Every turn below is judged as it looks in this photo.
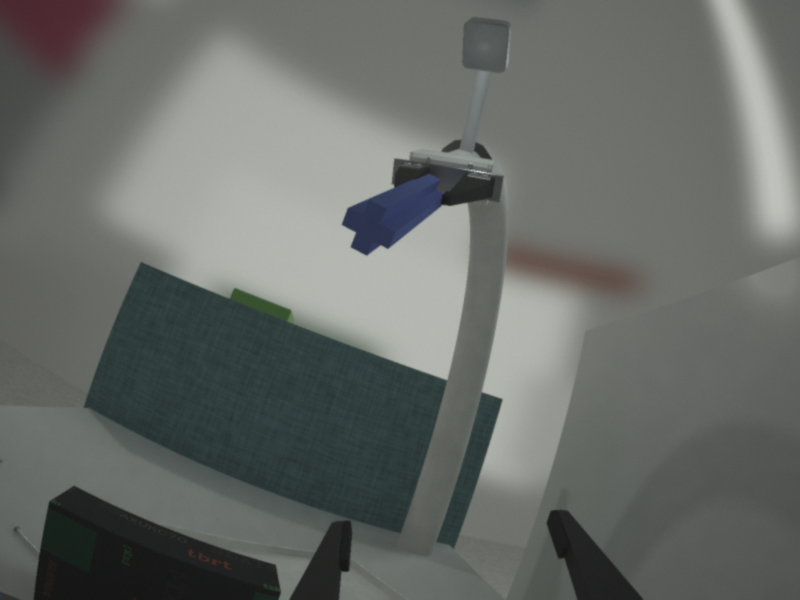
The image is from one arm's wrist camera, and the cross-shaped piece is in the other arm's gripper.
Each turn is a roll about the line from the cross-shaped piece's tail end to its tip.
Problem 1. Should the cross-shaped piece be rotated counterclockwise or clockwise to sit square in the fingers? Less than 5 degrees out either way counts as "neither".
counterclockwise
